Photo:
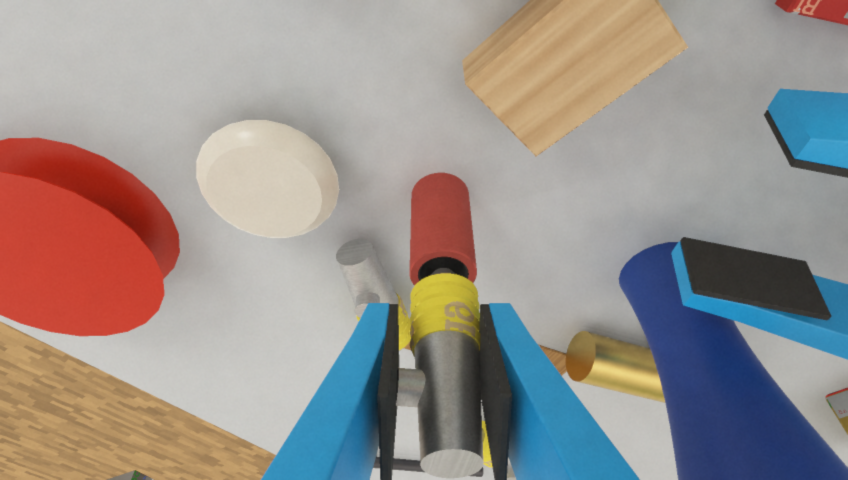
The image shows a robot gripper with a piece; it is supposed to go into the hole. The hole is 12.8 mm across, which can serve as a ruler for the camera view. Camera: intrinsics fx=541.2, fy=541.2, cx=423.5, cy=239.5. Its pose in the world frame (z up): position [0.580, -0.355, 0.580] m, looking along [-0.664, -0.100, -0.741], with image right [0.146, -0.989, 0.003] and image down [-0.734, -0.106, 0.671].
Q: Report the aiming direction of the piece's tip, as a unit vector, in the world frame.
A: [0.00, 0.00, -1.00]
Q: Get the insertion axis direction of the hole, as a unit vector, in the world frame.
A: [0.00, 0.00, -1.00]
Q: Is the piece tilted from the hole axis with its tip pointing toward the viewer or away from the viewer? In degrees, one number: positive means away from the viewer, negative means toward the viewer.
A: 0
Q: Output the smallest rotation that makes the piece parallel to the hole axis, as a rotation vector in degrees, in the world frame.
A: [0, 0, 0]
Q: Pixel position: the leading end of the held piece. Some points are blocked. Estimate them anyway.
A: (443, 275)
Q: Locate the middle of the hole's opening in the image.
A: (443, 274)
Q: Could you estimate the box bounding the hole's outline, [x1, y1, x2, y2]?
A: [419, 258, 466, 290]
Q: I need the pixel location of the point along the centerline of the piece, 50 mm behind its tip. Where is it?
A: (451, 450)
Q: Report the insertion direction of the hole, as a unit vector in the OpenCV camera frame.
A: [0.00, -0.67, 0.74]
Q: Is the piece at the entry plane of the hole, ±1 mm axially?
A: Yes
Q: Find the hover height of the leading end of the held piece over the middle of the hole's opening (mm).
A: 0.2 mm
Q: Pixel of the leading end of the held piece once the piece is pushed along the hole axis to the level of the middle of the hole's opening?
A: (443, 274)
